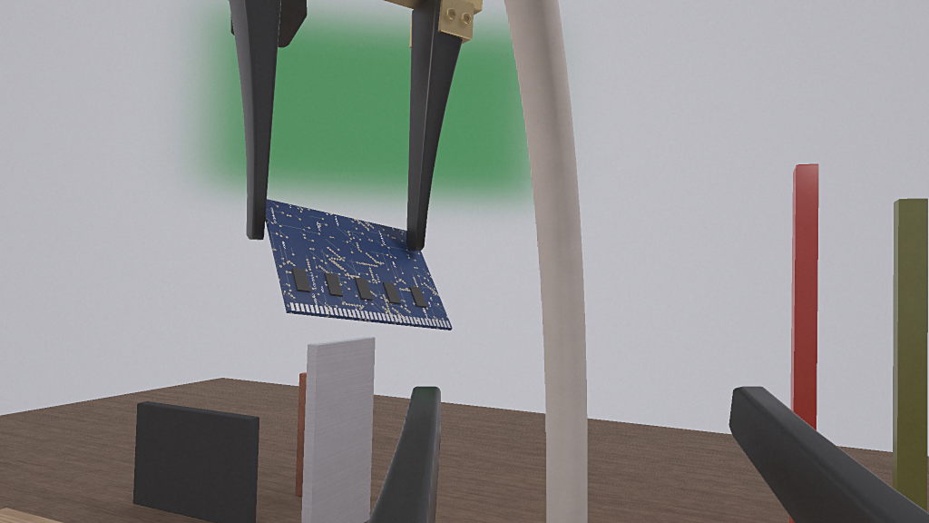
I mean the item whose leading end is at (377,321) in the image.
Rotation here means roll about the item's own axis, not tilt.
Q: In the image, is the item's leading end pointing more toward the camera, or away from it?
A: Toward
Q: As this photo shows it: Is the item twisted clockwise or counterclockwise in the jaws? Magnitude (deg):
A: 10 deg clockwise
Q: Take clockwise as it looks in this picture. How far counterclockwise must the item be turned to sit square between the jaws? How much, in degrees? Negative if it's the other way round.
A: +10
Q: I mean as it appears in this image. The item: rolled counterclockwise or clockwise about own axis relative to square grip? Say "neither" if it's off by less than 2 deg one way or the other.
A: Clockwise
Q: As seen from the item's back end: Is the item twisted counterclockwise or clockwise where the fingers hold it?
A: Counterclockwise
